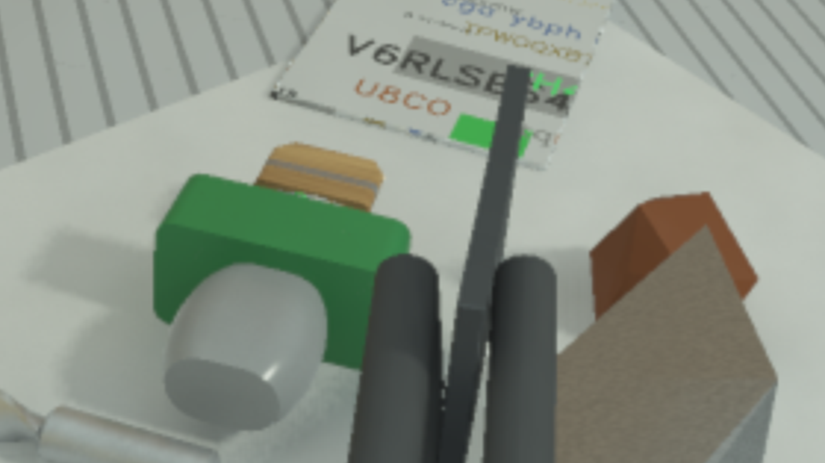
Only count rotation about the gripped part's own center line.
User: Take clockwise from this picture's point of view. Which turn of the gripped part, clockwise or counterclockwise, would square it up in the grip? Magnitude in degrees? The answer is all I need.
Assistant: Counterclockwise, 7°
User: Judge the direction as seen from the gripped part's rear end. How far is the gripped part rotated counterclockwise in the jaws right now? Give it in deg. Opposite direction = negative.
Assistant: -7
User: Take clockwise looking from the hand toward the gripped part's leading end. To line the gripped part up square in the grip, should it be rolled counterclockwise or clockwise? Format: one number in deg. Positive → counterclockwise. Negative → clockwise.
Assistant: 7
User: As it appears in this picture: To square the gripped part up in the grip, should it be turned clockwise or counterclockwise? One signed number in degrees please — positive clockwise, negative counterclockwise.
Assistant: -7
